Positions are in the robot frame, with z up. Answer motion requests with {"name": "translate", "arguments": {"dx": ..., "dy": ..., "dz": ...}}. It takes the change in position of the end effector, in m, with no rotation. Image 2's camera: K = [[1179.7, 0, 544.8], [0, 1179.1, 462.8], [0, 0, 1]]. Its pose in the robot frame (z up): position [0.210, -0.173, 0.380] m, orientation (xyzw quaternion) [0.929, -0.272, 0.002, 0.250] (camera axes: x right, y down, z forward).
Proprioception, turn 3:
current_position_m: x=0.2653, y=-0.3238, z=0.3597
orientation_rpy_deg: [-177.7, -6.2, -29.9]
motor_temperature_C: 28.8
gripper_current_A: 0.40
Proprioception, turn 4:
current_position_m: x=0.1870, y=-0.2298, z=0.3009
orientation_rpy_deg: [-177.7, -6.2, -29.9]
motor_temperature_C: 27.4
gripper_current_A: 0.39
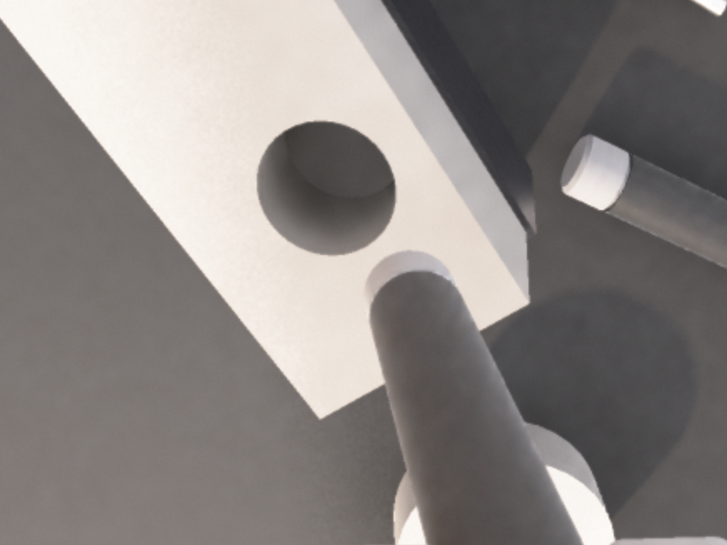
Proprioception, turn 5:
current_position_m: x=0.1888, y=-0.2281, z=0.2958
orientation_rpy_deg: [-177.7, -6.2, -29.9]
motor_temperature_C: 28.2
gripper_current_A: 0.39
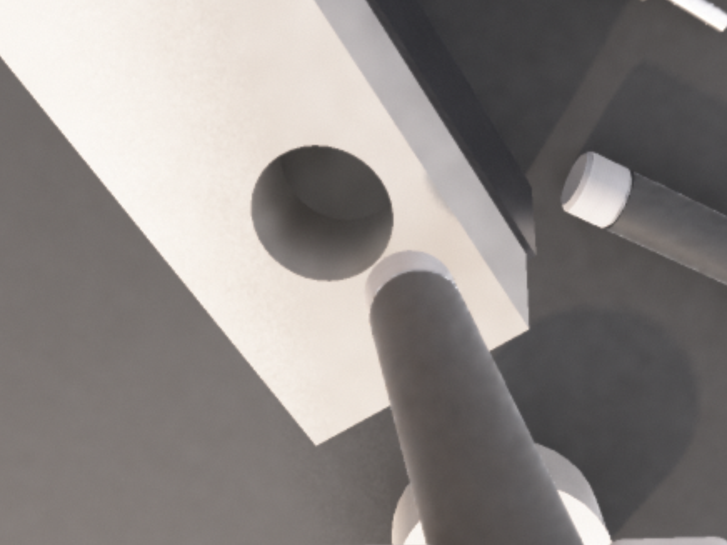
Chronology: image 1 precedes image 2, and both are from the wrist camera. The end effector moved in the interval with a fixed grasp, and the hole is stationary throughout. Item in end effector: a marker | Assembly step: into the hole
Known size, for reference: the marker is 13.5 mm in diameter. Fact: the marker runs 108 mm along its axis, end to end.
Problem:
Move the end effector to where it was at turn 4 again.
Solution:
{"name": "translate", "arguments": {"dx": -0.0018, "dy": -0.0017, "dz": 0.0051}}

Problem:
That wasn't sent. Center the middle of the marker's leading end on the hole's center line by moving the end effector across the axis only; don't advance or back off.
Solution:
{"name": "translate", "arguments": {"dx": -0.0066, "dy": 0.0142, "dz": -0.0008}}
